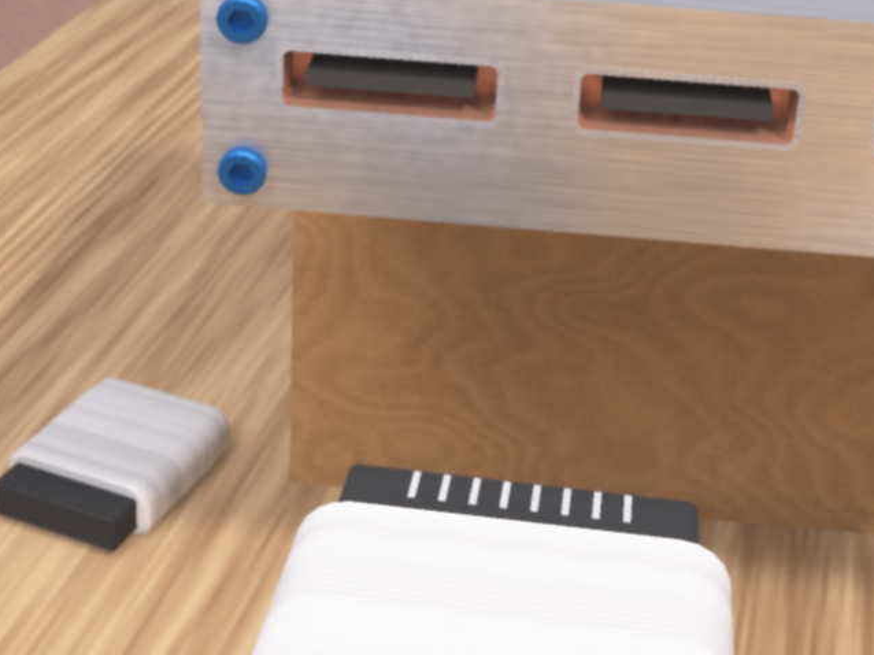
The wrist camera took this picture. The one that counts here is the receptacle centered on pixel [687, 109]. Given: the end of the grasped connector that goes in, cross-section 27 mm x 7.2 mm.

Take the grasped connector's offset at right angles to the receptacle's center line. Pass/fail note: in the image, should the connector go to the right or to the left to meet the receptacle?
To the right
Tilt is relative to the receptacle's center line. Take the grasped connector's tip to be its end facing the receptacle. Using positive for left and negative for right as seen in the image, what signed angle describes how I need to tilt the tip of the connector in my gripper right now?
2°
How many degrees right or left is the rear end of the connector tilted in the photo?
2° left.
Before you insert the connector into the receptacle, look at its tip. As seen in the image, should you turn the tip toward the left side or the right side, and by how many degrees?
The left side, 2 degrees
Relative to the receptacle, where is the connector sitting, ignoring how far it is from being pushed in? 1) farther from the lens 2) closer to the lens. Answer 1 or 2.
2
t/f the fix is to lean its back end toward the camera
false
